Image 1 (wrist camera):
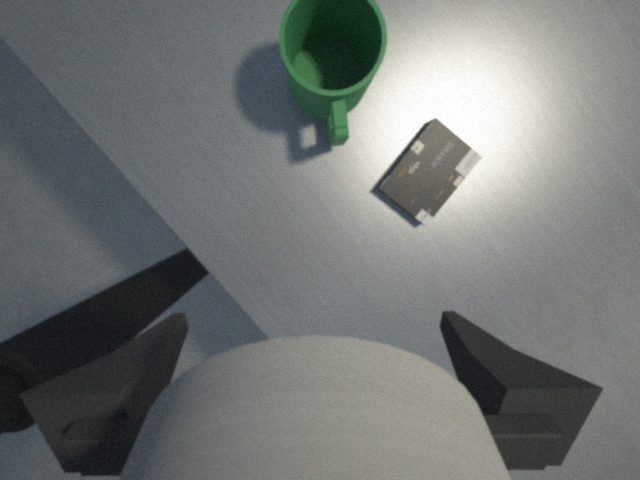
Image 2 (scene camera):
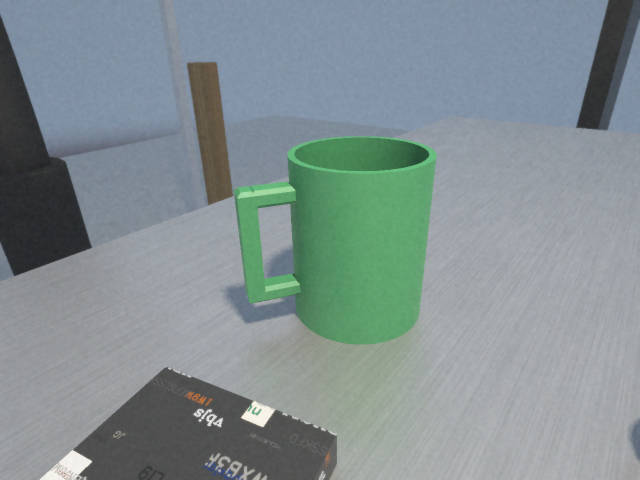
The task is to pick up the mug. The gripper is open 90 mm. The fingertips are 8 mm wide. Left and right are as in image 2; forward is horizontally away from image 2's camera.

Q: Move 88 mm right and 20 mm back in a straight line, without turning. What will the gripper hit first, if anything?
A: Nothing
